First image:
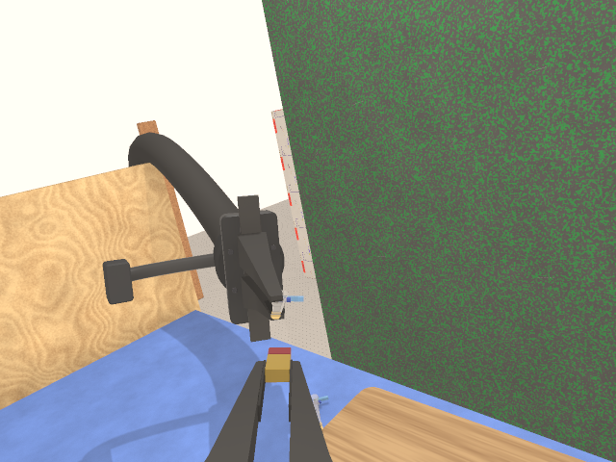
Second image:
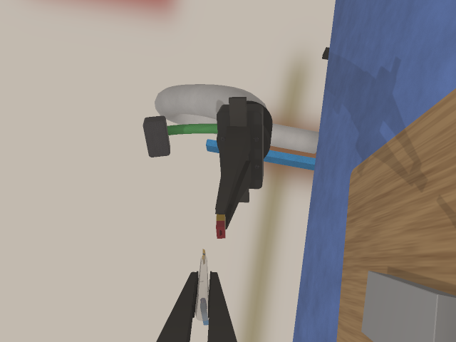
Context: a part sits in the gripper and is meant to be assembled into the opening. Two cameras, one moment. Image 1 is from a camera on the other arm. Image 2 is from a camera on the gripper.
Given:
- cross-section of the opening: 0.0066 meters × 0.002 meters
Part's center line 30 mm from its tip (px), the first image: x=278, y=303
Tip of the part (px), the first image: x=275, y=317
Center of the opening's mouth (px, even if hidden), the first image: x=279, y=353
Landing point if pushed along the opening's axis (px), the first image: x=272, y=332
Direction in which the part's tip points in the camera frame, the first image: [0.02, 0.09, -1.00]

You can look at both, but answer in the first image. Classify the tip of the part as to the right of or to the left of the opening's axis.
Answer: Left

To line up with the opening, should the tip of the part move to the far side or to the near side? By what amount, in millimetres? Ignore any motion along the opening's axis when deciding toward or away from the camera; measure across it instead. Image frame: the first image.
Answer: Far side, 10.3 mm
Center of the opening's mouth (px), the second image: x=220, y=232

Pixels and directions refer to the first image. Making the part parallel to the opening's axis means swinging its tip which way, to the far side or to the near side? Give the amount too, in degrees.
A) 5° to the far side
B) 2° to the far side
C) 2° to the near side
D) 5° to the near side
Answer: B

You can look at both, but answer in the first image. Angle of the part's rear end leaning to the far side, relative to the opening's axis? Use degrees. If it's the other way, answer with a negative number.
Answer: 2

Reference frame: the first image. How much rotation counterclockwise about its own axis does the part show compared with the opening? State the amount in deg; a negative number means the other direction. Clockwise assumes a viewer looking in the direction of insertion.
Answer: 2

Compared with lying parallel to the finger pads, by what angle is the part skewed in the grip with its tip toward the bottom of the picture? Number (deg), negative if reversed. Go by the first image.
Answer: -2
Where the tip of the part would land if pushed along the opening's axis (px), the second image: x=205, y=229
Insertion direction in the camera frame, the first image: [0.02, 0.13, -0.99]
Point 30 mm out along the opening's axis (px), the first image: x=282, y=332
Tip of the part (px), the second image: x=204, y=251
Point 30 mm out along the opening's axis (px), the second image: x=220, y=261
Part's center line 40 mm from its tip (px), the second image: x=202, y=299
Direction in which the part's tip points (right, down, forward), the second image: [-0.05, -0.48, 0.88]
